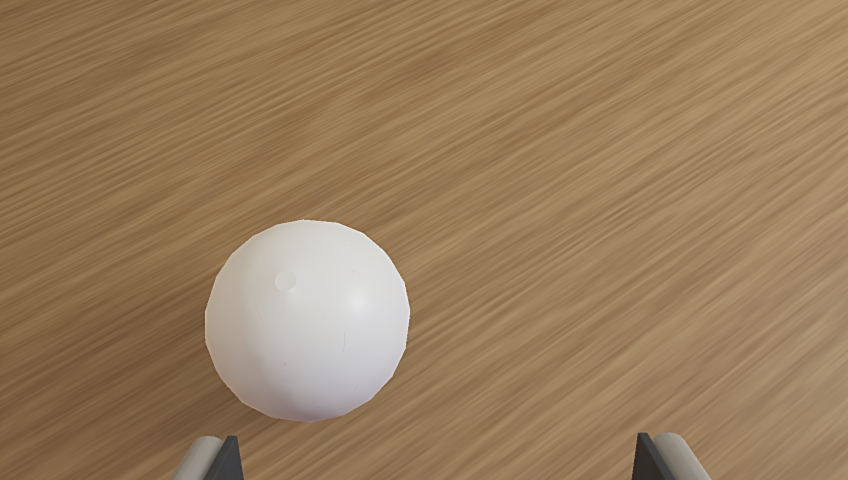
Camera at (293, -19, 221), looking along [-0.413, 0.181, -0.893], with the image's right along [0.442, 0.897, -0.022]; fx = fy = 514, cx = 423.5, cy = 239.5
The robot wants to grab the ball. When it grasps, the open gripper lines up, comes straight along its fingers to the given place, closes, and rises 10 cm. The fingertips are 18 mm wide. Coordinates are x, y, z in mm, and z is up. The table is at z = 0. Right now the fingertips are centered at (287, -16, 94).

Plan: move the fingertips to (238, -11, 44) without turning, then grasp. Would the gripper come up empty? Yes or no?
Yes

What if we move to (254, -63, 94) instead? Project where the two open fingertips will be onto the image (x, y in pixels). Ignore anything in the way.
(13, 428) and (383, 425)

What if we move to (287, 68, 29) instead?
(520, 367) and (761, 364)

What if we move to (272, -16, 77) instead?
(247, 417) and (577, 414)
